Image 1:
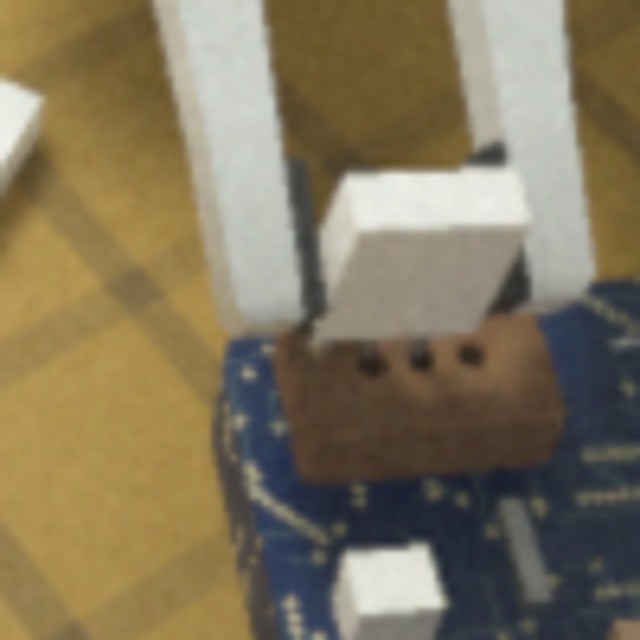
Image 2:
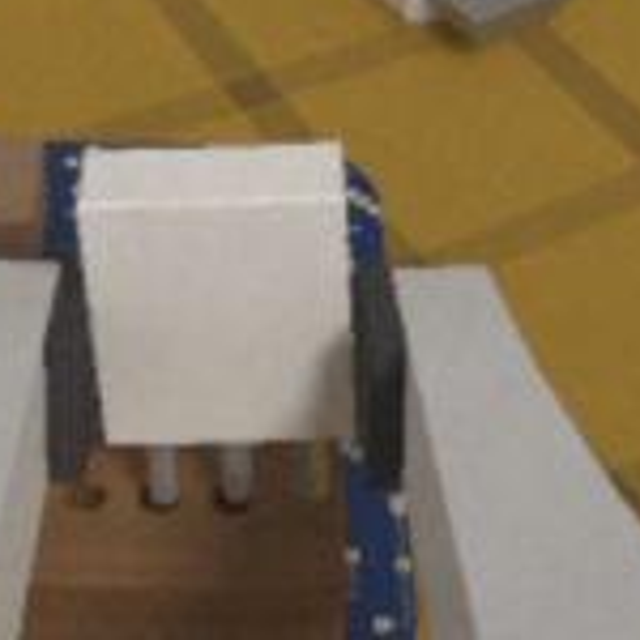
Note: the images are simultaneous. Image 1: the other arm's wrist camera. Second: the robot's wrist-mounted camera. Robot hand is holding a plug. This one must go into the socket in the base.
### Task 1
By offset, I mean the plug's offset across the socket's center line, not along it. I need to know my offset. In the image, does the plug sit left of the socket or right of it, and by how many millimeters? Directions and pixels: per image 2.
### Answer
Right of it, 5.6 mm

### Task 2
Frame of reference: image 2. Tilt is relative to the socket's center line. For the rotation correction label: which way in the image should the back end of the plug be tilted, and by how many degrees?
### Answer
Right, 4°

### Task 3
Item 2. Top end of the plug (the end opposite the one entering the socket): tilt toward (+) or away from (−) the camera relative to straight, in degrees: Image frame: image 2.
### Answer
-6°

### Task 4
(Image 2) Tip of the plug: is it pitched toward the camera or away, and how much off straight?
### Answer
Toward, 6°

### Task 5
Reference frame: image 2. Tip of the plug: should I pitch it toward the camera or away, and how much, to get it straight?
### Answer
Away, 6°

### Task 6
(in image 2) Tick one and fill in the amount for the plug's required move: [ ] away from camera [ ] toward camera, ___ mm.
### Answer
Away from camera, 0.9 mm

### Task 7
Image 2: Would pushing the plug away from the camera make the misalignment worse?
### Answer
No

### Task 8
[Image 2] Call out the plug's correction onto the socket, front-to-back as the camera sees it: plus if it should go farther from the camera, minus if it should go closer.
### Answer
+0.9 mm
